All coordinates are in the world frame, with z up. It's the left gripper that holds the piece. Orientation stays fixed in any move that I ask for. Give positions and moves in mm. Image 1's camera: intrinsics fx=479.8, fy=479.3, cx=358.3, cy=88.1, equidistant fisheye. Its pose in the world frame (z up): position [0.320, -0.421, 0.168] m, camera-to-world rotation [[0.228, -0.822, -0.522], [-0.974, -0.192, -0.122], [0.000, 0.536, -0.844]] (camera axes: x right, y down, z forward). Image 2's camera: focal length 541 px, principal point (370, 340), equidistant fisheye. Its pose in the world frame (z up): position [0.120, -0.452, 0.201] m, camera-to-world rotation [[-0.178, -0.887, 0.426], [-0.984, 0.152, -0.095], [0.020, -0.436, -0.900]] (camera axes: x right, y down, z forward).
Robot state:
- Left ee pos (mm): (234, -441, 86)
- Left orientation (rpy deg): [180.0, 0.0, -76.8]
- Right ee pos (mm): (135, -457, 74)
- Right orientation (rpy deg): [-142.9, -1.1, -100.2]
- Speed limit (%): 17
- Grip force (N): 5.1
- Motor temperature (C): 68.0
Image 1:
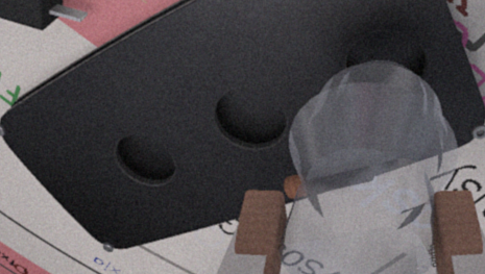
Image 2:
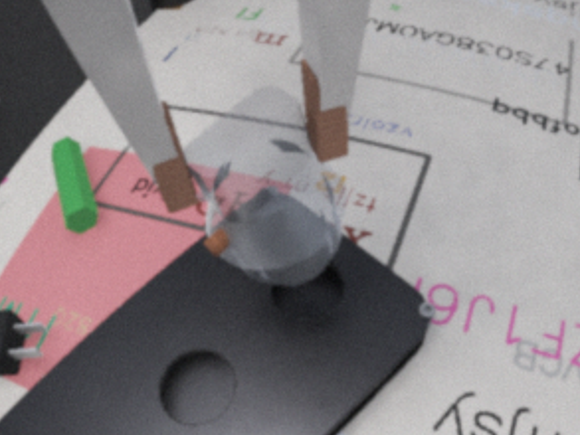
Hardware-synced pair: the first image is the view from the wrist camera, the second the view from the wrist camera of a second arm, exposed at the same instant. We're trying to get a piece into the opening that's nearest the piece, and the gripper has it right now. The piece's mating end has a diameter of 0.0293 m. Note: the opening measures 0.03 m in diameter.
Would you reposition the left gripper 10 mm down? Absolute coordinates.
(234, -441, 76)
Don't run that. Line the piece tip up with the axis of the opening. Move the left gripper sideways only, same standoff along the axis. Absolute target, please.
(233, -444, 86)
